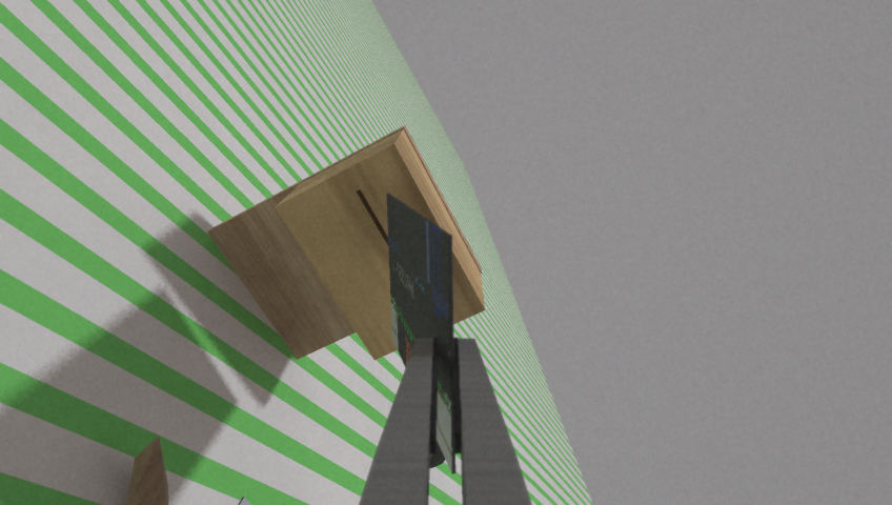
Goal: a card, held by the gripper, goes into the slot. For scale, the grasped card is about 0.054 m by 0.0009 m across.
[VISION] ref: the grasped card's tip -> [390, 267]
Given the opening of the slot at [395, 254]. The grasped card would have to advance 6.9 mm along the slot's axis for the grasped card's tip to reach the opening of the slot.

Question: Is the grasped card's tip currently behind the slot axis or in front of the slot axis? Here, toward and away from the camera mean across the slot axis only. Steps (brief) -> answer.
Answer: Tip at [390, 267], slot at [395, 254]
Gap along the axis ≈ 6.9 mm
Pushed straight in, it lands at [392, 260]
Its miss has a component of 6.8 px away from the viewer
Scale that way ≈ 2.48 px/mm
Offset = 6.8 / 2.48 = 2.7 mm
Answer: behind
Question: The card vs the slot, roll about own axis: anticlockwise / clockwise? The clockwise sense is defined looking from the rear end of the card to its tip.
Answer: clockwise
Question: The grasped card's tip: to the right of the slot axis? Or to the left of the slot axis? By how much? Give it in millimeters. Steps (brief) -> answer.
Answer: Tip at [390, 267], slot at [395, 254]
Gap along the axis ≈ 6.9 mm
Pushed straight in, it lands at [392, 260]
Its miss has a component of 1.2 px to the left
Scale that way ≈ 2.69 px/mm
Offset = 1.2 / 2.69 = 0.4 mm
Answer: left, 0.4 mm
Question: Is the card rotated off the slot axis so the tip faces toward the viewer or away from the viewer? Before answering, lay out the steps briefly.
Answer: Tip at [390, 267]
50 mm back along its center line: [418, 309]
If it were straight, that would be at [371, 336]
The difference has a component of 34.0 px toward the viewer
At about 3.22 px/mm, that's 34.0 / 3.22 = 10.6 mm
Its rear end leans asin(10.6 / 50) = 12° that way, so its tip points away from the viewer
Answer: away
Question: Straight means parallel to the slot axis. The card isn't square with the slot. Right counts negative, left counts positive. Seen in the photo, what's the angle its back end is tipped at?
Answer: -12°
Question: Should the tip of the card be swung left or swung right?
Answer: It should be swung right.
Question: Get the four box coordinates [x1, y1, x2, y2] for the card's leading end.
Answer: [386, 196, 394, 334]
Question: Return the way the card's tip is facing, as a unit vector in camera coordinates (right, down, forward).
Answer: [-0.25, -0.20, 0.95]
